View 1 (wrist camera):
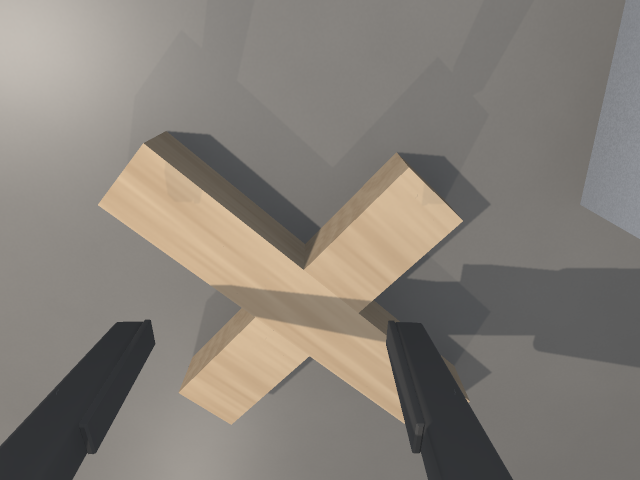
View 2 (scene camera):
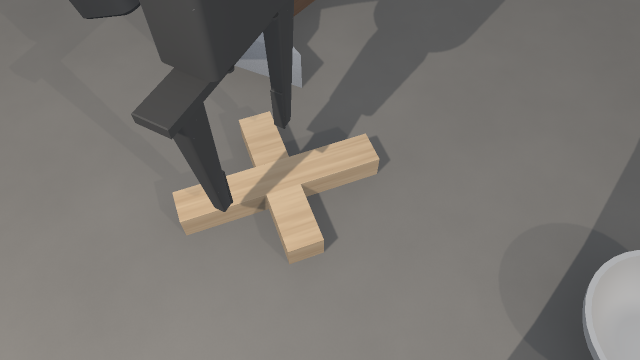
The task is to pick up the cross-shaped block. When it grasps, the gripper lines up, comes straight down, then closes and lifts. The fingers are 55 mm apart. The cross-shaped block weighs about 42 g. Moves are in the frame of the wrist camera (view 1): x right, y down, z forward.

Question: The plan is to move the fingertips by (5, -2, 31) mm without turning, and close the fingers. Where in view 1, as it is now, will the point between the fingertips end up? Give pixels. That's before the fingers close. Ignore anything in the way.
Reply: (298, 303)

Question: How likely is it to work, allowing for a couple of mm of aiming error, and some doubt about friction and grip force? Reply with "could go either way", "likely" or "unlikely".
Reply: likely

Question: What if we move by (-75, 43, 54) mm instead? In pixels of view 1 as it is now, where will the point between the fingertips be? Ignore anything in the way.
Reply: (83, 415)
